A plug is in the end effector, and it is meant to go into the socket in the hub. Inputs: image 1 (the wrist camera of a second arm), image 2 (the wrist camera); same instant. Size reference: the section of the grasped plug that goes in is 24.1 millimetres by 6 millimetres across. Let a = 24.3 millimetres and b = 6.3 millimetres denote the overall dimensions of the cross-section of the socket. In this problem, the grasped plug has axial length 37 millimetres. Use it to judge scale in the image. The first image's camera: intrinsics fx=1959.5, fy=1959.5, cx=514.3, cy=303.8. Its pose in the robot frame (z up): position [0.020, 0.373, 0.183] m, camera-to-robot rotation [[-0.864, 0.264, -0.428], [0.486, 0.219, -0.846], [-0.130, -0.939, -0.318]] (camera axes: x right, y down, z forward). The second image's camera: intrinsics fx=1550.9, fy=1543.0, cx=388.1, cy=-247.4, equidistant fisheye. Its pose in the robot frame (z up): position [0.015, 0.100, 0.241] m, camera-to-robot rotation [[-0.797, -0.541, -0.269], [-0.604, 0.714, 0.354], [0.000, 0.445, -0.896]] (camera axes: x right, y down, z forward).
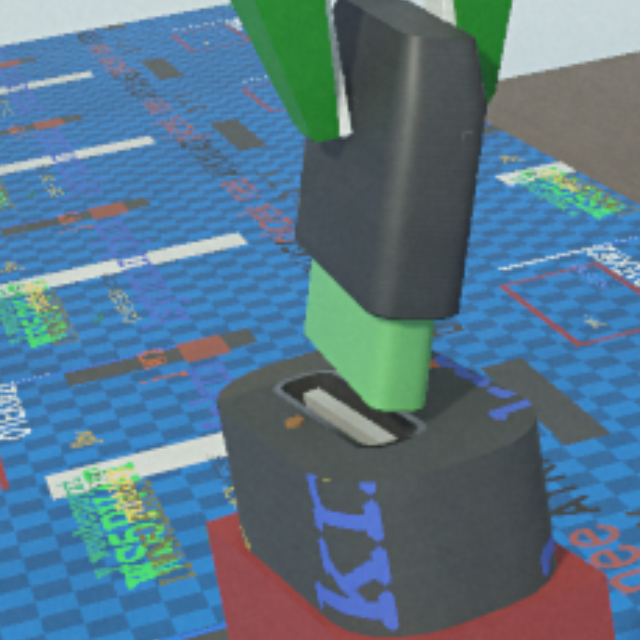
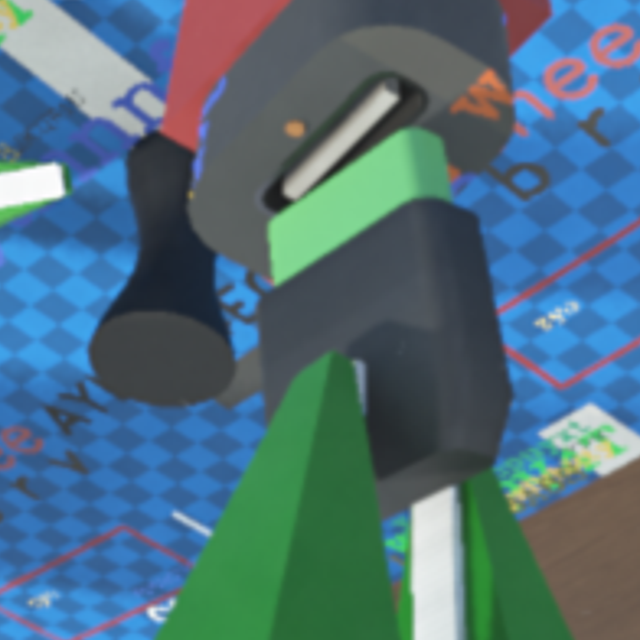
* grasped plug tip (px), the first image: (361, 369)
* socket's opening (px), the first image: (346, 407)
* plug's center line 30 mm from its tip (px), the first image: (396, 86)
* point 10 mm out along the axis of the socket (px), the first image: (331, 317)
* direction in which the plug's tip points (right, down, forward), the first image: [-0.14, 0.94, 0.30]
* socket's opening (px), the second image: (339, 151)
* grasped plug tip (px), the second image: (352, 184)
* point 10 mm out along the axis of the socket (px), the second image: (337, 213)
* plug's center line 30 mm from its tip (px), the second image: (387, 429)
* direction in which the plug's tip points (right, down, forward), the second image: [-0.12, -0.64, 0.76]
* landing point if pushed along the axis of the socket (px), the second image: (353, 162)
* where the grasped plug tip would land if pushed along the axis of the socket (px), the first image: (367, 402)
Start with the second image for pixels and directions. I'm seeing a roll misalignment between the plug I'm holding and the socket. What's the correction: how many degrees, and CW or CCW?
6° CCW
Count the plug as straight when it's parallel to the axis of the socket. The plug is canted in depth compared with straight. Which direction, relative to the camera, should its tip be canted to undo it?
Away from the camera
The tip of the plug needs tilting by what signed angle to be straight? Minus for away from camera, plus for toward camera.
-13°
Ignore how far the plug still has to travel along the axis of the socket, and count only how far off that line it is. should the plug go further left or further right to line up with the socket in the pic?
further left
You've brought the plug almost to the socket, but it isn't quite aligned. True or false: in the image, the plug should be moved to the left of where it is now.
True
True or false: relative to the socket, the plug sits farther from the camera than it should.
True
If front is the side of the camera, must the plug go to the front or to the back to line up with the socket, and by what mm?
To the front, 1.5 mm.
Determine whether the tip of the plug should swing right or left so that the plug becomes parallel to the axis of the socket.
right
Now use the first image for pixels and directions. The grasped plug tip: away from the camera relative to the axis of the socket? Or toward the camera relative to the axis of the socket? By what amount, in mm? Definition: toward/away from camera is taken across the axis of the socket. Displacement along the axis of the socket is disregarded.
away, 0.5 mm
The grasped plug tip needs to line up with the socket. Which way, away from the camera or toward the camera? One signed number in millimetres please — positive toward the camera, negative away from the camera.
0.5
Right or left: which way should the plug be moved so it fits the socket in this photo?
left
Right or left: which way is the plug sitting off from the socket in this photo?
right
